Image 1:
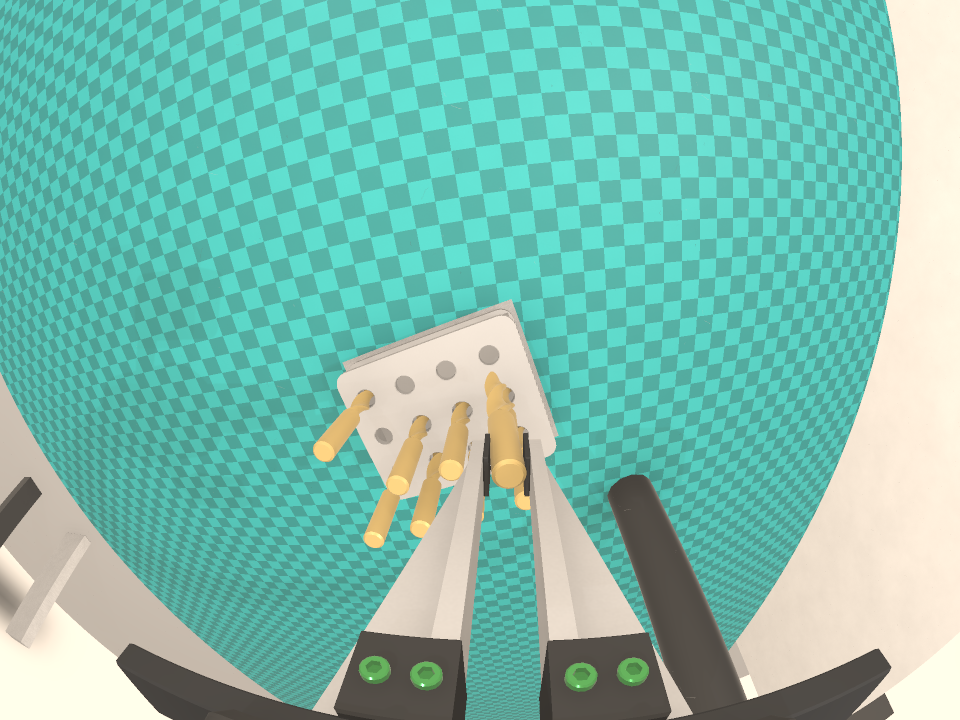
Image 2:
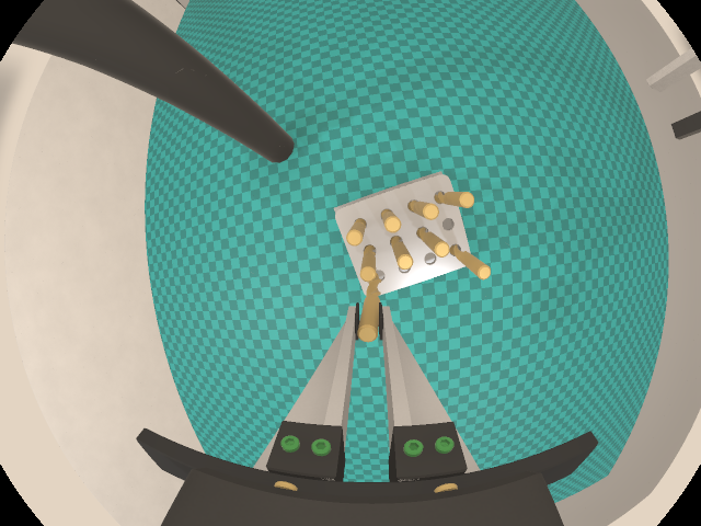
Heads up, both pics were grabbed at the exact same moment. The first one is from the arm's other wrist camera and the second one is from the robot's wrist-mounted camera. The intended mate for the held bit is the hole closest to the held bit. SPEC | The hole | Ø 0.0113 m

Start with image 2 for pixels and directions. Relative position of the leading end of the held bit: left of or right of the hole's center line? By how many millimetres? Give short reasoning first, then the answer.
Leading end at [375, 276], hole at [378, 276]
Gap along the axis ≈ 23.3 mm
Pushed straight in, it lands at [375, 268]
Its miss has a component of 2.9 px left
Scale that way ≈ 1.05 px/mm
Offset = 2.9 / 1.05 = 2.8 mm
Final answer: 2.8 mm left

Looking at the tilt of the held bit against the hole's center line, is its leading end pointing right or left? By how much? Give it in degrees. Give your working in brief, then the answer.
Leading end at [375, 276]
50 mm back along its center line: [372, 300]
If it were straight, that would be at [376, 300]
The difference has a component of 3.6 px left
At about 1.48 px/mm, that's 3.6 / 1.48 = 2.4 mm
Its back end leans asin(2.4 / 50) = 3° that way, so its leading end points right
Final answer: 3 deg right

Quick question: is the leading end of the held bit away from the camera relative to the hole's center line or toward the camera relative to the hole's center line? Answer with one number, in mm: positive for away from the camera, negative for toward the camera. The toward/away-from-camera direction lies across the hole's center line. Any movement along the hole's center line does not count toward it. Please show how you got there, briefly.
Image 2: leading end at [375, 276], hole at [378, 276]
Image 1: leading end at [494, 380], hole at [489, 355]
Let g be the gap along the axis, d the offset away from image 2's camera, and s the offset to the right in image 2
s ≈ -2.7 mm
In image 2 it looks 0.5 mm out along the axis: 0.32 g + 0.95 d + 0.02 s = 0.5
In image 1 it looks 12.6 mm out along the axis: 0.25 g - 0.96 d + 0.1 s = 12.6
Solving: g = 23.4 mm, d = -7.3 mm
Final answer: -7.3
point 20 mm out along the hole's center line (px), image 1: [488, 365]
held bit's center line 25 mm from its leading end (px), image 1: [497, 397]
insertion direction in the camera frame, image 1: [0.04, -0.27, 0.96]
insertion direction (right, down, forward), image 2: [0.09, -0.27, 0.96]
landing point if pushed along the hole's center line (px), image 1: [494, 367]

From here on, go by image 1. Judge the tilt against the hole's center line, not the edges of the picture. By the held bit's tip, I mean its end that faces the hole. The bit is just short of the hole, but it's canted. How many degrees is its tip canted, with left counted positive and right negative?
+3°

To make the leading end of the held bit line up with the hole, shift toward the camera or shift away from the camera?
toward

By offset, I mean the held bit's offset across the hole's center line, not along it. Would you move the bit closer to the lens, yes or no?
Yes
